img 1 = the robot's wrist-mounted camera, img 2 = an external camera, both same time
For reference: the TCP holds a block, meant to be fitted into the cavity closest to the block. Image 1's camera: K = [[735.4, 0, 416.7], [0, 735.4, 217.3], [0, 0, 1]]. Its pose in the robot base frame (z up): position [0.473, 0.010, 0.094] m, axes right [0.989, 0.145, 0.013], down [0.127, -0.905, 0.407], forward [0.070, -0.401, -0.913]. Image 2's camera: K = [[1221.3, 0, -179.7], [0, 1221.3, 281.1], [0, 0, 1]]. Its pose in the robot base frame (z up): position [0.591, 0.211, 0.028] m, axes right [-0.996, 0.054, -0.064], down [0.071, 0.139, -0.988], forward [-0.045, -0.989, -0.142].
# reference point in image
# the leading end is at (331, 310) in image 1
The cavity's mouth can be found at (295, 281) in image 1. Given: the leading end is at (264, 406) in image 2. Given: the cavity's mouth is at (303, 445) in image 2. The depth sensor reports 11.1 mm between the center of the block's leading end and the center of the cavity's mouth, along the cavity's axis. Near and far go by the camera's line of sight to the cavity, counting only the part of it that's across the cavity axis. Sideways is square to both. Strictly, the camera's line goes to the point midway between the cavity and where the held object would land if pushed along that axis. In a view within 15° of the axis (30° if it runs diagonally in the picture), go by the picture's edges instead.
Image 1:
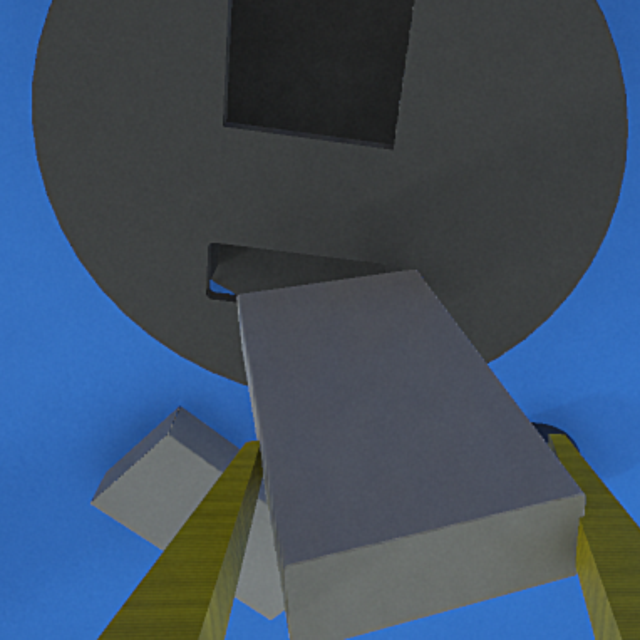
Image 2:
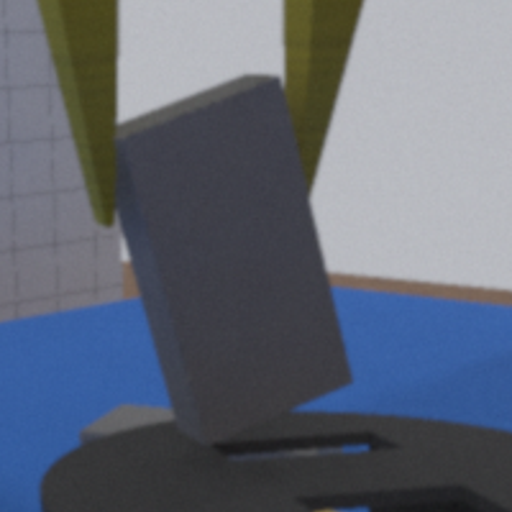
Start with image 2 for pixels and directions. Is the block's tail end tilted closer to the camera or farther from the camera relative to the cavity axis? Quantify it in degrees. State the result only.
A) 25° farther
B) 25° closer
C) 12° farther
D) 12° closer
D
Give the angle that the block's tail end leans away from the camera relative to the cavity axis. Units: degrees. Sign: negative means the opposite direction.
-12
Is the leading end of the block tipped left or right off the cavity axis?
Right
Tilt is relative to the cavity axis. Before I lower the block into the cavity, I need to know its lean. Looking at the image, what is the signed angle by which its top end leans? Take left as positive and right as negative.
12°
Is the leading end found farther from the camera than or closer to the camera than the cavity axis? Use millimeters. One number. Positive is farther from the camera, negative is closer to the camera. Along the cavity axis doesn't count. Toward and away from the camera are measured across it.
-4.0
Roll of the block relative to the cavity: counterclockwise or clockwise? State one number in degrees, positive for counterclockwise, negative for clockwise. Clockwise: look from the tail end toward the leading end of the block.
+9
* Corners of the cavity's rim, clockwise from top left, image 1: (208, 241), (386, 264), (378, 319), (206, 298)
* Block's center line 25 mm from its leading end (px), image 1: (355, 364)
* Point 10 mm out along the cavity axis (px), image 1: (289, 302)
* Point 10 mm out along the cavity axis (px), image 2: (303, 407)
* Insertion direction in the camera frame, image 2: [0.06, 0.99, 0.14]
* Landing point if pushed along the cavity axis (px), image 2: (265, 448)
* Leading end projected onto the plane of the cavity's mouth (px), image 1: (336, 286)
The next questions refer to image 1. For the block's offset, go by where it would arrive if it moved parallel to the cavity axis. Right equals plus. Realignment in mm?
-9.9 mm
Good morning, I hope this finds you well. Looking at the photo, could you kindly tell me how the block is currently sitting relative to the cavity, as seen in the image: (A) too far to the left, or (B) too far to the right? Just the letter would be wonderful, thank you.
B
